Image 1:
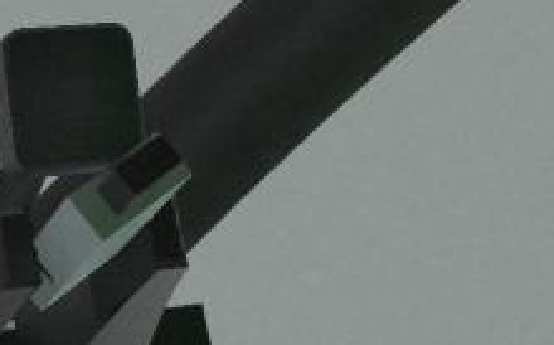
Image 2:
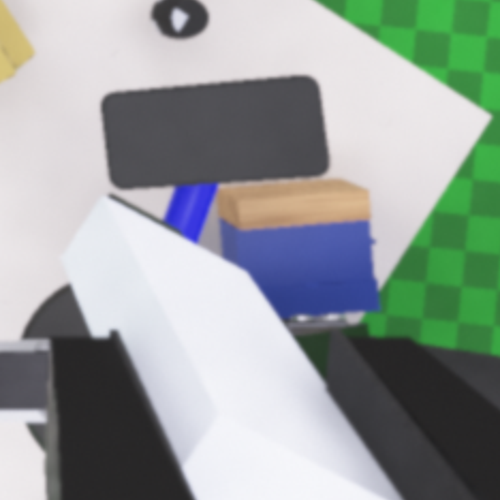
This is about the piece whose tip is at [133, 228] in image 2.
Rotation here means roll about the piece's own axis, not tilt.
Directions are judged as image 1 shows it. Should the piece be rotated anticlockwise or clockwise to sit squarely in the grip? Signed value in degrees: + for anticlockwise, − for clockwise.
-29

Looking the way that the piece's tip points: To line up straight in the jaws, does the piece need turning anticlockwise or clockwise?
Anticlockwise

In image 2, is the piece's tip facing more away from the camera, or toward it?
Away

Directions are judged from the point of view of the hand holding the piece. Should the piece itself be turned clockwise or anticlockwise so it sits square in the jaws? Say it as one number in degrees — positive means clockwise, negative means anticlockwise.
-29

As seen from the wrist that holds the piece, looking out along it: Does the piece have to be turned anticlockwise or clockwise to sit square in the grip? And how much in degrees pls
Anticlockwise, 29°
